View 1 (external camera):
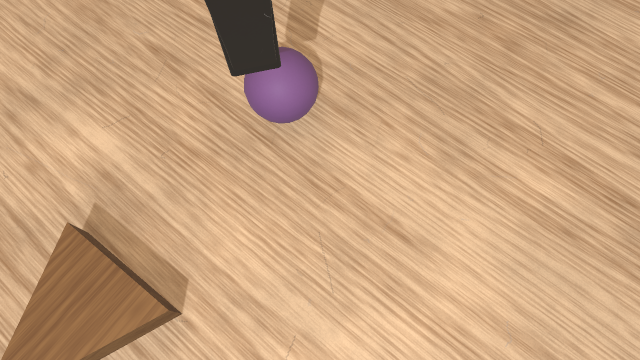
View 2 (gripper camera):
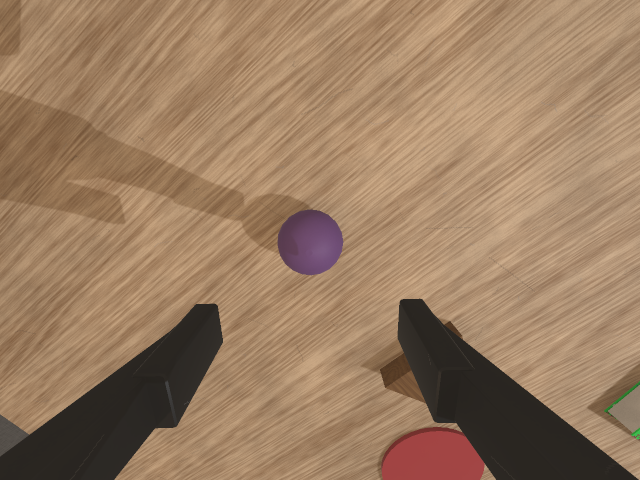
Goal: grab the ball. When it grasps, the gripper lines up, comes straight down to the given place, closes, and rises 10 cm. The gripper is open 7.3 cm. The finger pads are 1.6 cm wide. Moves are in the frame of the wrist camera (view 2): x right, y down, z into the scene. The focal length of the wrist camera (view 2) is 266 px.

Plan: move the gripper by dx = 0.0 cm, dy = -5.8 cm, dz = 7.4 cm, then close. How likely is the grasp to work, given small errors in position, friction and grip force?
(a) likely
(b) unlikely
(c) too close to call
b
